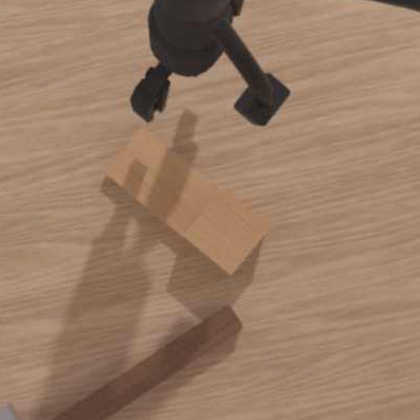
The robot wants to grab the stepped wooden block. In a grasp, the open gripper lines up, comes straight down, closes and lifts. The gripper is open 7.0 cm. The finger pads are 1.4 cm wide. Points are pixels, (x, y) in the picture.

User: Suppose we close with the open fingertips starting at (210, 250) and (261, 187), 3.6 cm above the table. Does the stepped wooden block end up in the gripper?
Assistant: No.
